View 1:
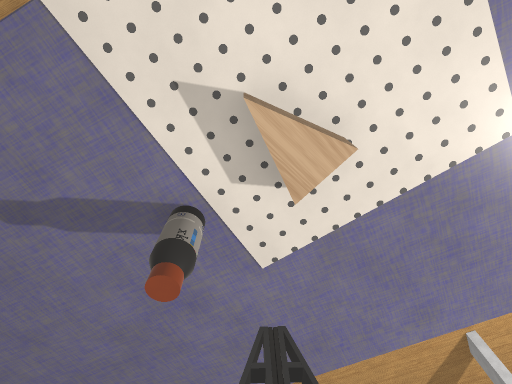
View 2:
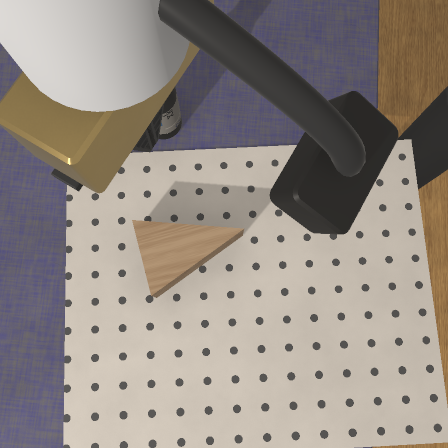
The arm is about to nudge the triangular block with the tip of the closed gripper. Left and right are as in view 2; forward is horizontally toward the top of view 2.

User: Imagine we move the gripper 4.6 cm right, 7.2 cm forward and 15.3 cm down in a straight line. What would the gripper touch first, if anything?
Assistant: Nothing
